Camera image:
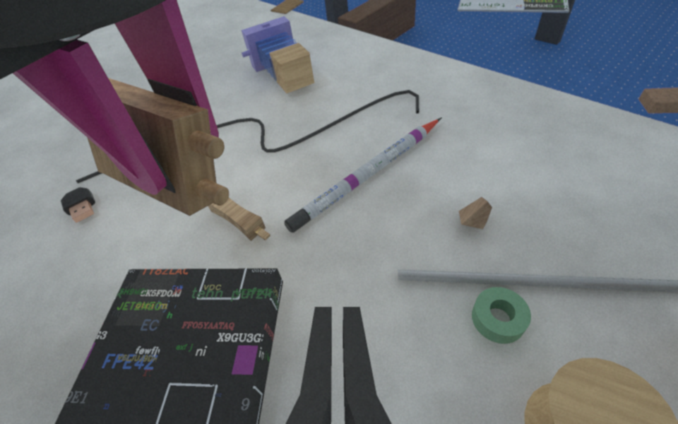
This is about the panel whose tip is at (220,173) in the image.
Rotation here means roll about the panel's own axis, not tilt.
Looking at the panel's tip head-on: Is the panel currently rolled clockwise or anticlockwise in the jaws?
clockwise
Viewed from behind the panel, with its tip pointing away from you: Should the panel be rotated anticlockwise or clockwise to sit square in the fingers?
clockwise
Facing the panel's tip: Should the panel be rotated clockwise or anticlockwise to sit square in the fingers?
anticlockwise
